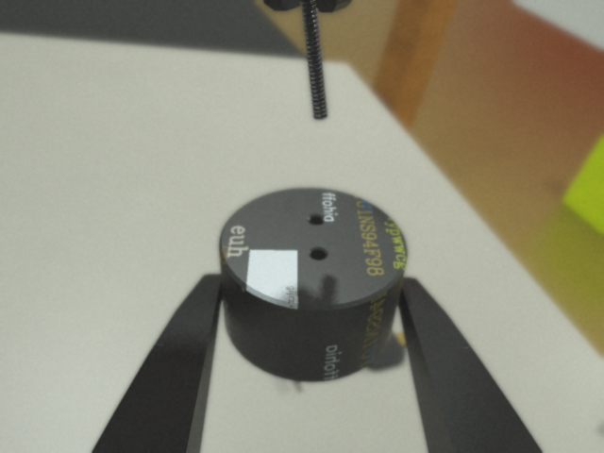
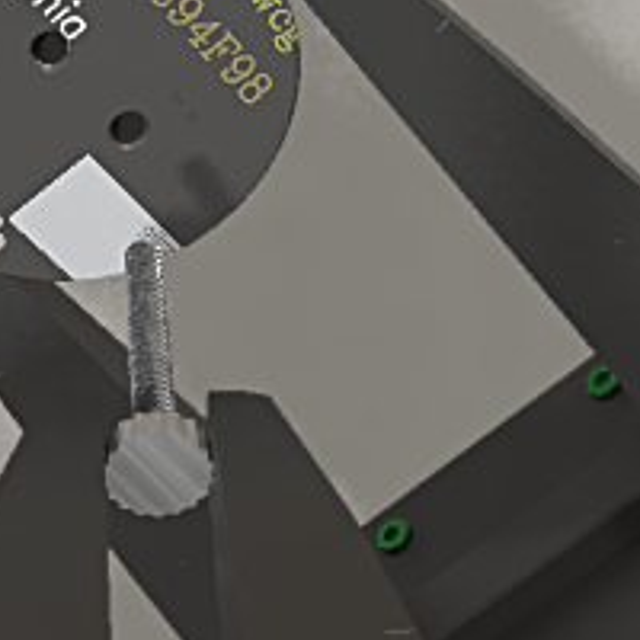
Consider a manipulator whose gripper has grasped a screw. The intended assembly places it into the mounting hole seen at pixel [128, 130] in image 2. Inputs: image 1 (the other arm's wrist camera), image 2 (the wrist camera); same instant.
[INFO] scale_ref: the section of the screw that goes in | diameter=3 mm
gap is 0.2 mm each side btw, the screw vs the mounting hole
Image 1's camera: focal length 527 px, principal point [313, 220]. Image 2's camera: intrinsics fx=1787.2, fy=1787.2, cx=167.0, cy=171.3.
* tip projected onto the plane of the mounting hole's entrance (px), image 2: [74, 87]
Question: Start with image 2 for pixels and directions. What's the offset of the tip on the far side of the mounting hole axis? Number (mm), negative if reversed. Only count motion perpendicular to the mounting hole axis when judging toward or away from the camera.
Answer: -6.4
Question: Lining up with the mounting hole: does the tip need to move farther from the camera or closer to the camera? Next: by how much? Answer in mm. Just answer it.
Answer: farther, 6.4 mm
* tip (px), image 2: [143, 254]
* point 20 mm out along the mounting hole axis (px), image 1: [324, 168]
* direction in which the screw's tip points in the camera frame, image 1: [0.11, 0.85, 0.52]
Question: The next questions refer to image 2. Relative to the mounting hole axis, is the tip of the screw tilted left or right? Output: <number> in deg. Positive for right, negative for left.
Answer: 11
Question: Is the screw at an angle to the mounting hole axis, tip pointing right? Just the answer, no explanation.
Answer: yes
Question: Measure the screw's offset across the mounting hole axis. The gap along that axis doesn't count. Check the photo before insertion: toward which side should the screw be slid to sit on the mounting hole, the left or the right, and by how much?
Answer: The right, 2.9 mm
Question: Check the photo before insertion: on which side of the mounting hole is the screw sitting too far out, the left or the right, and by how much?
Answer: The left, 2.9 mm
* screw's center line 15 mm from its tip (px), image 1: [311, 32]
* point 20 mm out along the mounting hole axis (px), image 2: [184, 253]
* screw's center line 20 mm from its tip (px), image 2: [155, 427]
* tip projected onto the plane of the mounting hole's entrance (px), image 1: [313, 231]
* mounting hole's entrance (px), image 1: [318, 253]
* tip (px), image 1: [320, 117]
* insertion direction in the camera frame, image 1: [-0.05, 0.79, 0.61]
